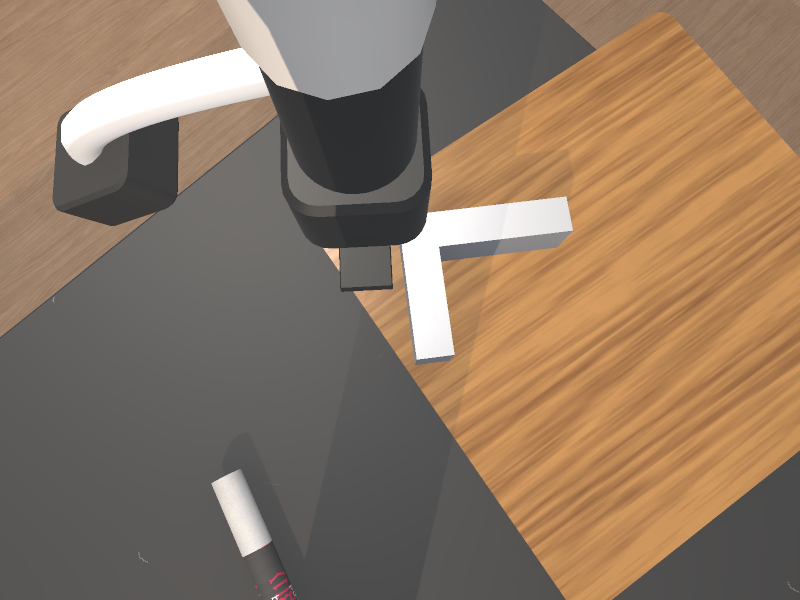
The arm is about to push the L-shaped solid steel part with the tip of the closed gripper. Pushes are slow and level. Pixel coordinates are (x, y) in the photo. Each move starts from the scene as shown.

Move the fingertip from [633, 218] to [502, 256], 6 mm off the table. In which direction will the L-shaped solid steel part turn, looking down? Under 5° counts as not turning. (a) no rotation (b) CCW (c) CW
a

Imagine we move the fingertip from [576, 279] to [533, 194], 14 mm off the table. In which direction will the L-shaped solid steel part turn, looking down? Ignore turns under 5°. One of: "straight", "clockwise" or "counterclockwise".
counterclockwise

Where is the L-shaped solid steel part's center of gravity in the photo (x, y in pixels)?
[460, 261]
